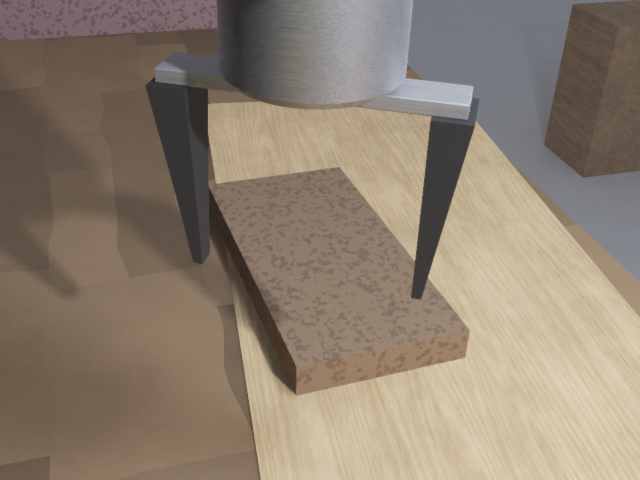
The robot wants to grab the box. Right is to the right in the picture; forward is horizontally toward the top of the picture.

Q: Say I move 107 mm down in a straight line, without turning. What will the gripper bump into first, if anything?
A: The table
